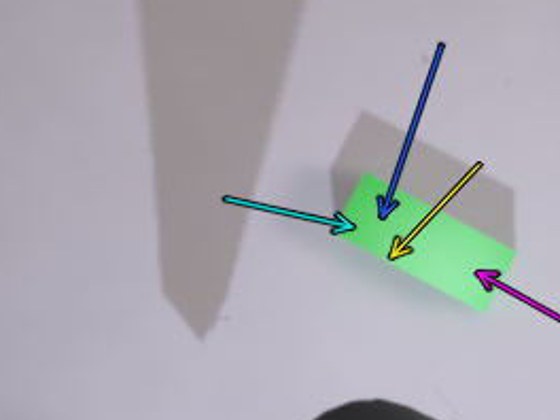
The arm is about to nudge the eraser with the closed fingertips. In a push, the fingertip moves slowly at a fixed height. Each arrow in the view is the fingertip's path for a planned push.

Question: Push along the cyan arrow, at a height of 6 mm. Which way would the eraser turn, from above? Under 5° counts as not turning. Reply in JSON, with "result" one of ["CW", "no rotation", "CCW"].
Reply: {"result": "no rotation"}
